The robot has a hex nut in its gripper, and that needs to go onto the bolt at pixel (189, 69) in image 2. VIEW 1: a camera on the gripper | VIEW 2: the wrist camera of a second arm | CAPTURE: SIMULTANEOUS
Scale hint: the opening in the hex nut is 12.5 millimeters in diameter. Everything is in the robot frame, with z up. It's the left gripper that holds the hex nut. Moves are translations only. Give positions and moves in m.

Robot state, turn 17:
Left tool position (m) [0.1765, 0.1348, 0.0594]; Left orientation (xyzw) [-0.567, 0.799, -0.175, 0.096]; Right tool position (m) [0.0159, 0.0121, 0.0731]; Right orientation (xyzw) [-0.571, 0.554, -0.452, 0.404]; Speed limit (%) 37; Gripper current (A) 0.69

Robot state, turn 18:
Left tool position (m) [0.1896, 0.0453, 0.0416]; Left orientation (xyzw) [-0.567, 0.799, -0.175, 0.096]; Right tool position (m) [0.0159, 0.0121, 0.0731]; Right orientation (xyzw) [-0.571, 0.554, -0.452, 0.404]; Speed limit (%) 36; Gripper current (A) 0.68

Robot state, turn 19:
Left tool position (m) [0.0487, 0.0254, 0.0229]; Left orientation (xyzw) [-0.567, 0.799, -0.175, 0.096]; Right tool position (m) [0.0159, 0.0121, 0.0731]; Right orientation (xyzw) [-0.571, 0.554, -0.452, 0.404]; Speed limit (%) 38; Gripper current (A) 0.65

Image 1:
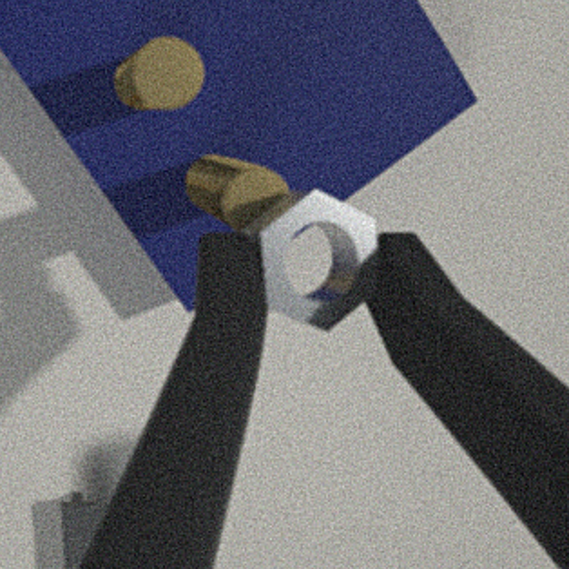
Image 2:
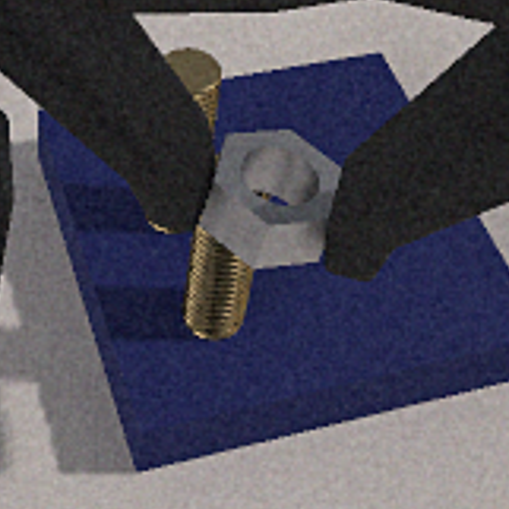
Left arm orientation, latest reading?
[-0.567, 0.799, -0.175, 0.096]

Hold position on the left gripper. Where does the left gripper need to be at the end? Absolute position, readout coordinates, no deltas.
[0.0487, 0.0254, 0.0229]
